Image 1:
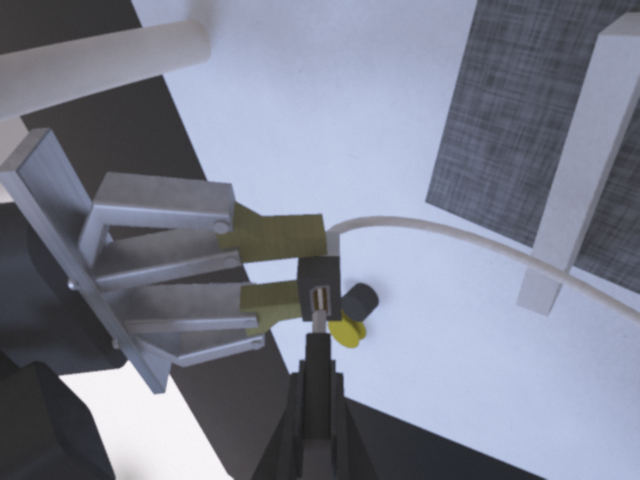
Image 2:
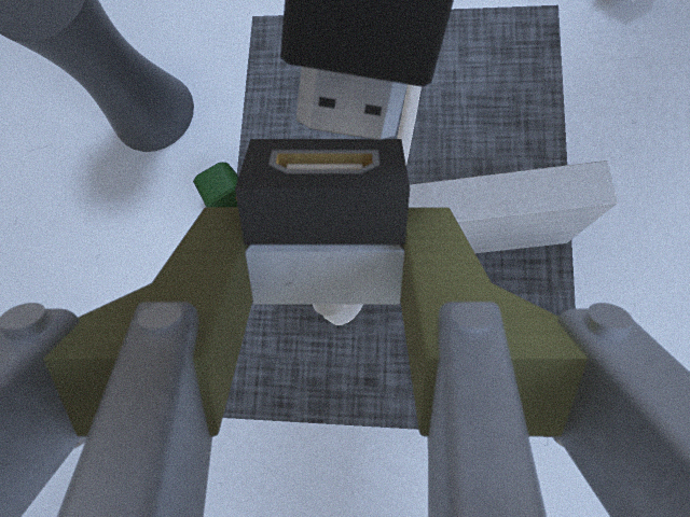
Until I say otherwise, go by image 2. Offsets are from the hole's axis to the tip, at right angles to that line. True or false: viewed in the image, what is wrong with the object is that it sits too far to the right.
True
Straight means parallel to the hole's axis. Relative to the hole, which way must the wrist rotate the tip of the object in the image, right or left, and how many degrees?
Right, 9 degrees
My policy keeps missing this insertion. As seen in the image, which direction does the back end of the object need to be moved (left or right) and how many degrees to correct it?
Left, 9 degrees
